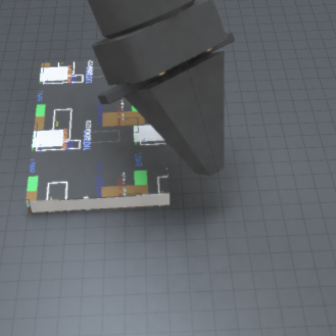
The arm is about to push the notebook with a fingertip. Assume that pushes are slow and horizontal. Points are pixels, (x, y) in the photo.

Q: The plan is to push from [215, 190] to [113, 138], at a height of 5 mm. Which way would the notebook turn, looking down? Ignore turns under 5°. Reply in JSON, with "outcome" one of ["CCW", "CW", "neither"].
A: {"outcome": "CW"}
